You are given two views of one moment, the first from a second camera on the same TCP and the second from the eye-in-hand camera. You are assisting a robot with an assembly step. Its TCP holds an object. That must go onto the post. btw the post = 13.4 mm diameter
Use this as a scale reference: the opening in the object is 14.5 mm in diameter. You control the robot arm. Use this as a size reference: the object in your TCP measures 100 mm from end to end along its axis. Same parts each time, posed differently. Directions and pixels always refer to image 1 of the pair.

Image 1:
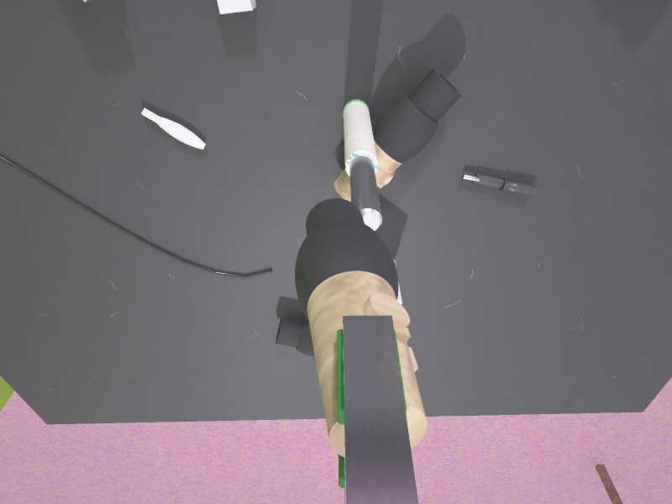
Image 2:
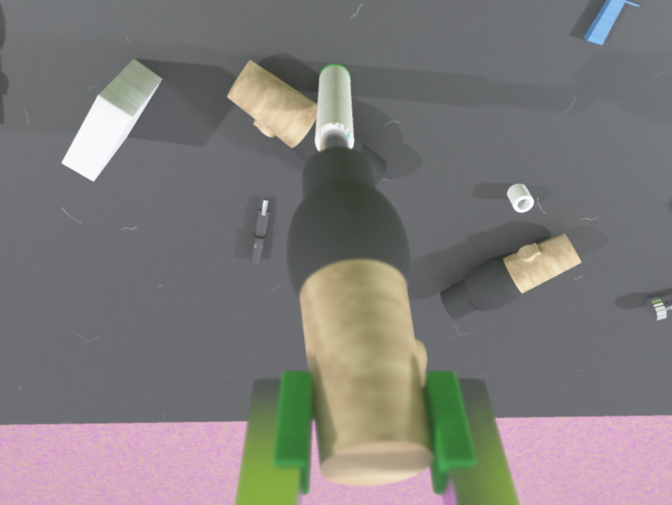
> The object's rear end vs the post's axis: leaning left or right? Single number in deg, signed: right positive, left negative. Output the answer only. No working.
6
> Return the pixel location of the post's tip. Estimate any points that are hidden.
(367, 222)
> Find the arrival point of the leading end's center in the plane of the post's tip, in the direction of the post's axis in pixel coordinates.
(334, 220)

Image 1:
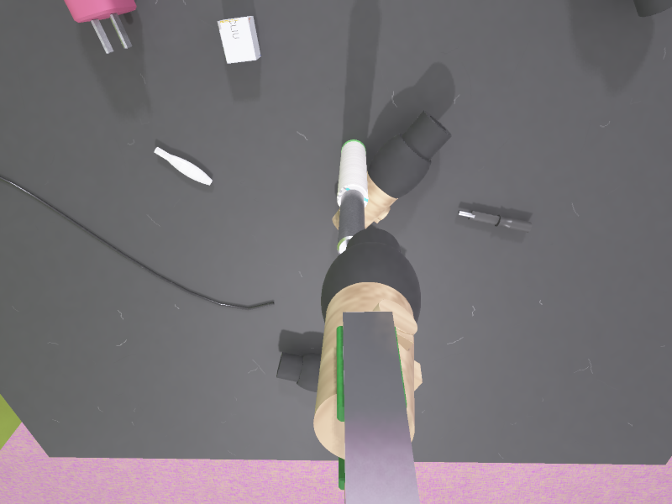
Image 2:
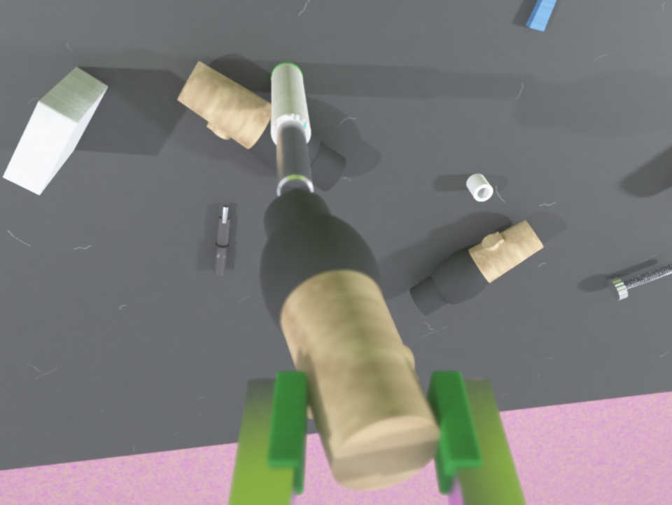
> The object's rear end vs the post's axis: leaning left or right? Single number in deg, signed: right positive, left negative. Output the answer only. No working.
-3
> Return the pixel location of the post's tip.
(351, 249)
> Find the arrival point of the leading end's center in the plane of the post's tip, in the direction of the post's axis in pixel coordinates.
(372, 249)

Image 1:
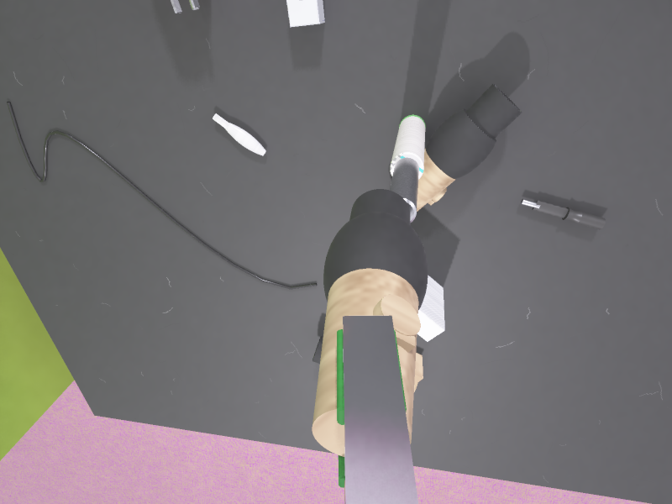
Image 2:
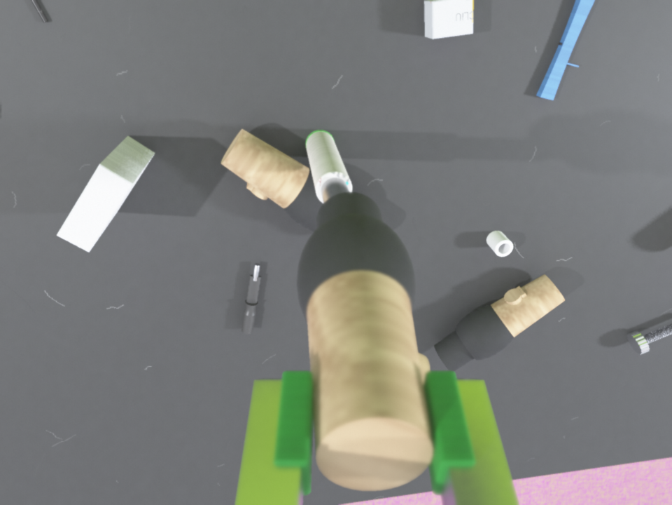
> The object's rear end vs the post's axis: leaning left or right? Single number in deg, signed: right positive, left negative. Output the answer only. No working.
4
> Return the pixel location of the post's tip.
(400, 213)
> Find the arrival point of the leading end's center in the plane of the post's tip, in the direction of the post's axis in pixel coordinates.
(380, 212)

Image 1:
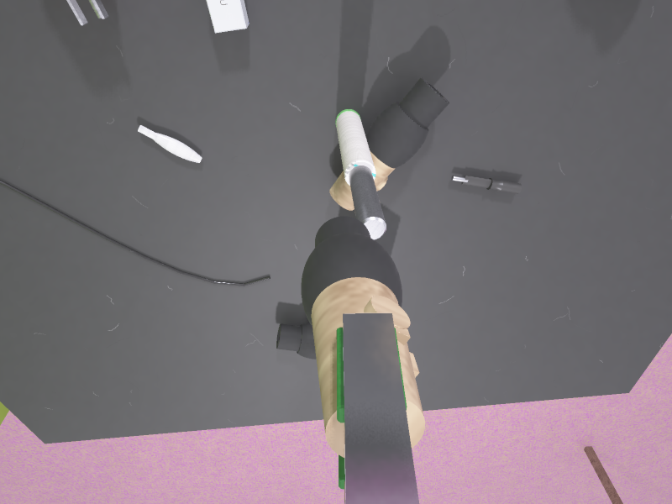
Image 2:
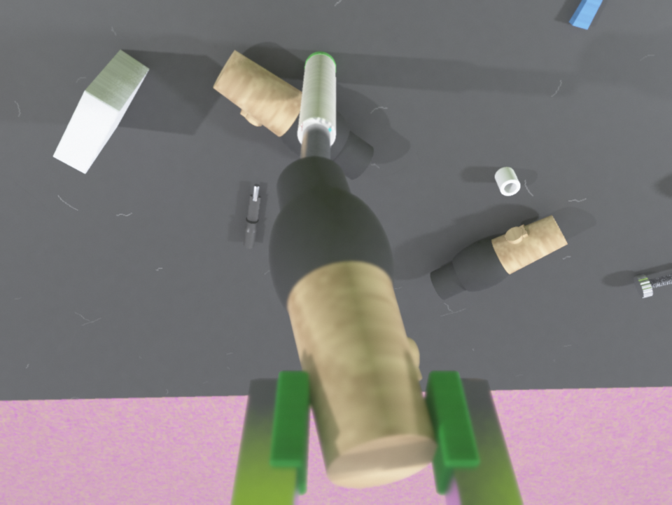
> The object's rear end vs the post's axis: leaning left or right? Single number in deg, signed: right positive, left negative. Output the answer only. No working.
2
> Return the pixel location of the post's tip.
(372, 230)
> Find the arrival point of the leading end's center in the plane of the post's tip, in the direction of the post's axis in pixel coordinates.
(341, 230)
